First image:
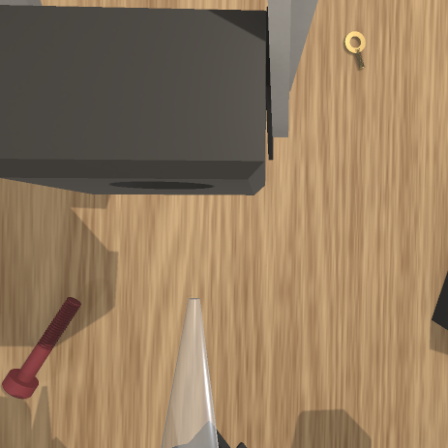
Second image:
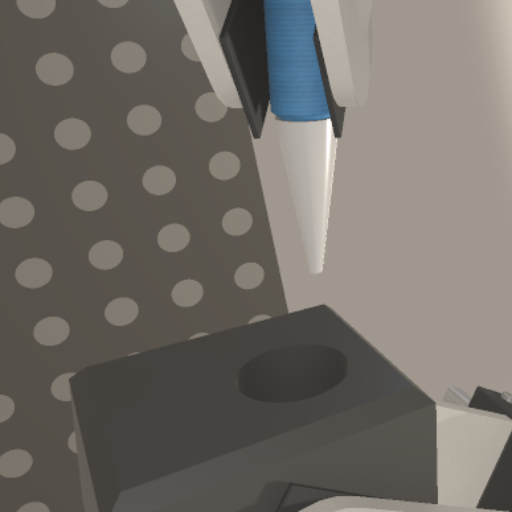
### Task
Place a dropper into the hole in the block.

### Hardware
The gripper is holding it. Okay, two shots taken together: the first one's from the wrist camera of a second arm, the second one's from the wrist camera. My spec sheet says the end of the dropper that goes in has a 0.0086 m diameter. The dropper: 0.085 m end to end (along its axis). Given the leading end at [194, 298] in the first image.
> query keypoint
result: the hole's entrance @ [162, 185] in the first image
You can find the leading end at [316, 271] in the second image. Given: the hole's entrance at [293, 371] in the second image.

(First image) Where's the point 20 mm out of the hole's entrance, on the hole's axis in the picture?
[158, 314]

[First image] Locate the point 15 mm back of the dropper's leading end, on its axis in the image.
[191, 402]

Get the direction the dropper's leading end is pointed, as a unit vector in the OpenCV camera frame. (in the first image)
[0.01, -0.99, 0.12]

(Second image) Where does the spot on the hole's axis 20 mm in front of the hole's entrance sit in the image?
[286, 244]

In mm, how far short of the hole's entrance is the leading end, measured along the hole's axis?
17.3 mm

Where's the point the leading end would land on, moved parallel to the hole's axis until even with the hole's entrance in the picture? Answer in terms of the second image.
[321, 383]

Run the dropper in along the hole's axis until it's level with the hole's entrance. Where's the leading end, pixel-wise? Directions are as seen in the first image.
[197, 184]

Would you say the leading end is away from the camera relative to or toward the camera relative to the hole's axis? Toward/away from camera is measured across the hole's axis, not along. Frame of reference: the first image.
toward

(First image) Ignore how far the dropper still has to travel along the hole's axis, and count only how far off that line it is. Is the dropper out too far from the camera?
No

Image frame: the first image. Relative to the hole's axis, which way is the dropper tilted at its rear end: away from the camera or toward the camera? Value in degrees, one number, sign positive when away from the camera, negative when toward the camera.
0
